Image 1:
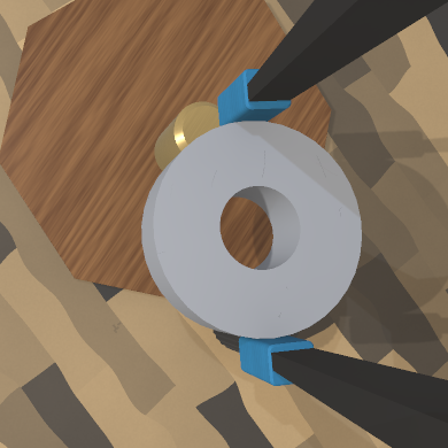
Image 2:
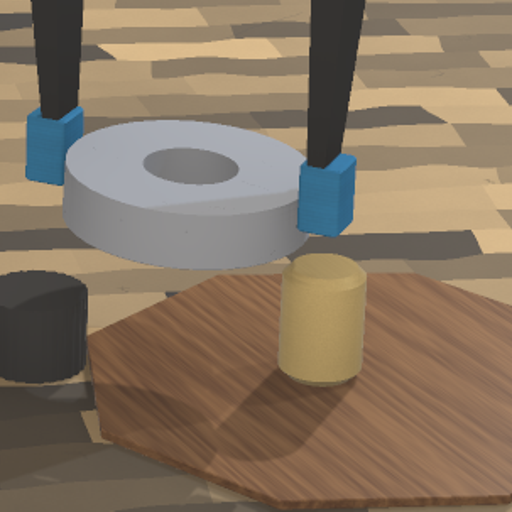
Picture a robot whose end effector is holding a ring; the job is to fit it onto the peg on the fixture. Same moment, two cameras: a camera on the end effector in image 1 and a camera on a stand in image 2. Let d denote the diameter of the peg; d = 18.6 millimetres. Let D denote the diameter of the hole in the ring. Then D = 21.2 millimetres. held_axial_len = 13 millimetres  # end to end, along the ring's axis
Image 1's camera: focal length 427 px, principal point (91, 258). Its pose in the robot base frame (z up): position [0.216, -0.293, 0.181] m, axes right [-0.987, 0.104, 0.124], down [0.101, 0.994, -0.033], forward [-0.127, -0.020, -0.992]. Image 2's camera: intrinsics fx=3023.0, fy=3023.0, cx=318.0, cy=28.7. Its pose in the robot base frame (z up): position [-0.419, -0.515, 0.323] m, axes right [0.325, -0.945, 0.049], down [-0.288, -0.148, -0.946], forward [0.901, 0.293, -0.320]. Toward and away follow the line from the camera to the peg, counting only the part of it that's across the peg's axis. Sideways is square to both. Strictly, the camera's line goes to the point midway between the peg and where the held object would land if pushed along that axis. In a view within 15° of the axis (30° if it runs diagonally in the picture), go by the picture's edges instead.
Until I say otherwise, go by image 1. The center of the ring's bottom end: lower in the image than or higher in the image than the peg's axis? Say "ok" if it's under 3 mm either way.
lower
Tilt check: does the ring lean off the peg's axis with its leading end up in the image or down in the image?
down
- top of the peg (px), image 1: (206, 130)
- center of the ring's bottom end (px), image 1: (237, 234)
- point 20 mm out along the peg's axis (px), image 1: (238, 103)
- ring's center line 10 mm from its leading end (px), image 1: (255, 229)
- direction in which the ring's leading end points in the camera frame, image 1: [-0.11, 0.07, 0.99]
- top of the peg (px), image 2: (325, 266)
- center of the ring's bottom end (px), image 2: (186, 219)
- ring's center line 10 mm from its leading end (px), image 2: (189, 177)
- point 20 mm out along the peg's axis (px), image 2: (329, 181)
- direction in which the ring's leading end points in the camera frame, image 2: [-0.09, 0.94, 0.33]
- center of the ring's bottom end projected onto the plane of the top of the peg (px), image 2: (185, 246)
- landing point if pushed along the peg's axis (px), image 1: (227, 236)
